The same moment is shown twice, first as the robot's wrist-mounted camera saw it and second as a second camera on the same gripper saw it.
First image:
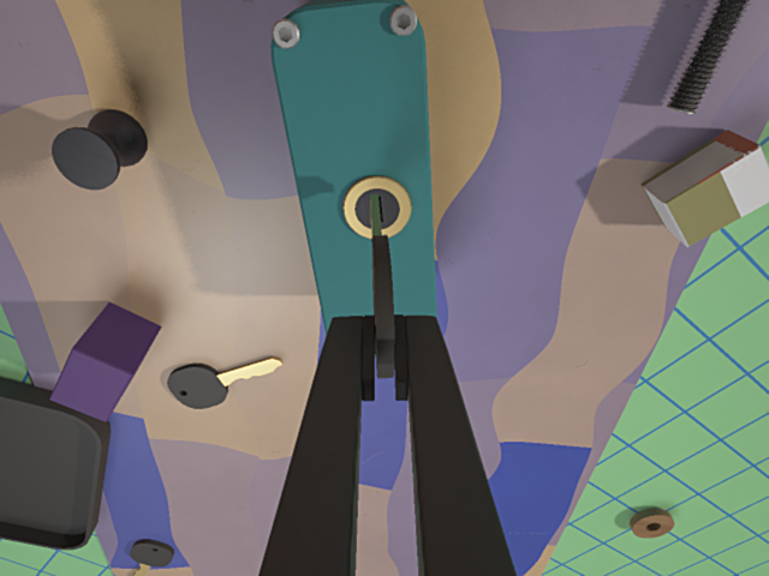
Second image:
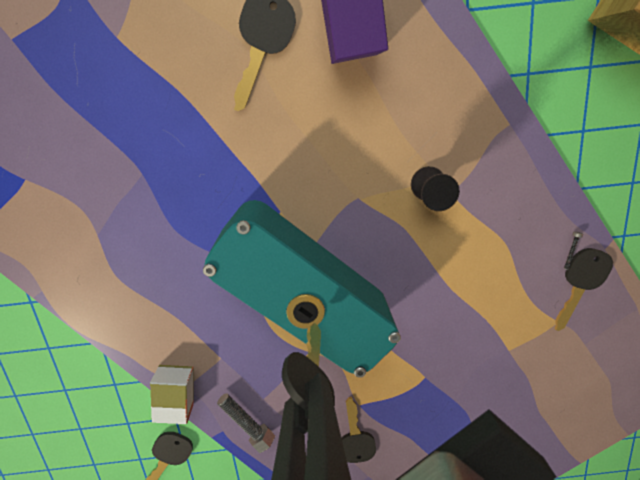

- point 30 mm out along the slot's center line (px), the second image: (306, 344)

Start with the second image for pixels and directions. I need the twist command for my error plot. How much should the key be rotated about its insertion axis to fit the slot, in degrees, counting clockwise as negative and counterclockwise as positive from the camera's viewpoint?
5°
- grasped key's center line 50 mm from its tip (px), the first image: (382, 313)

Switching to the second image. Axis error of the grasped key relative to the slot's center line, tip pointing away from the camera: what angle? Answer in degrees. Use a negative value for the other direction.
1

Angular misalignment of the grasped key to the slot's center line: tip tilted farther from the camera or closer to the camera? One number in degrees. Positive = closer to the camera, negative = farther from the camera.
-1
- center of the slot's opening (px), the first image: (377, 209)
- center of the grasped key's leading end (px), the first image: (373, 202)

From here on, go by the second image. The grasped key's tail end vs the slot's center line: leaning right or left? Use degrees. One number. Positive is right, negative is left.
-5

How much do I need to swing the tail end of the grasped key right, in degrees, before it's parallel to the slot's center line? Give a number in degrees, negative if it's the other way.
5
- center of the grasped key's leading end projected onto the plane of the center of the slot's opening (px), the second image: (314, 317)
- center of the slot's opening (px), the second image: (305, 312)

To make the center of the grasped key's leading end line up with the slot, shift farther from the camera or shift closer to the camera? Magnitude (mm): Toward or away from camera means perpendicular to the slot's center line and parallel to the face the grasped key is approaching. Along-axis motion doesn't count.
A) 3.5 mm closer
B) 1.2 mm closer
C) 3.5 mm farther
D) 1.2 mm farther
A
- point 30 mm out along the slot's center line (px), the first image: (376, 258)
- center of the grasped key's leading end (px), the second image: (314, 325)
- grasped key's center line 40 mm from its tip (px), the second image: (310, 372)
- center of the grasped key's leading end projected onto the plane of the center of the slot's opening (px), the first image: (374, 192)
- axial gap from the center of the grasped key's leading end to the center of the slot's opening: 7.5 mm
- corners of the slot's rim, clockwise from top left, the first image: (371, 197), (380, 196), (383, 221), (373, 222)
